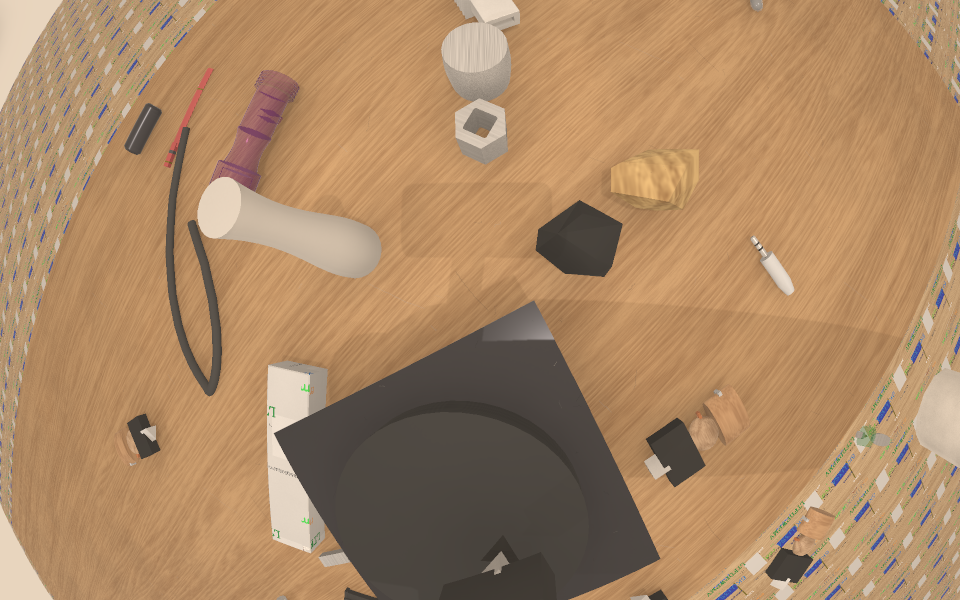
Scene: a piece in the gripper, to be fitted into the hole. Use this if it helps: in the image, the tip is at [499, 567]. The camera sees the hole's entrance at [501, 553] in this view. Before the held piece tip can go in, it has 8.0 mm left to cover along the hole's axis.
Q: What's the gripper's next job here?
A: It's lined up and straight, so guide it straight in.
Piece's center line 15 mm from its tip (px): [496, 598]
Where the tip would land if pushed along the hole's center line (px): [501, 553]
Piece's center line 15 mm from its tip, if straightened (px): [496, 598]
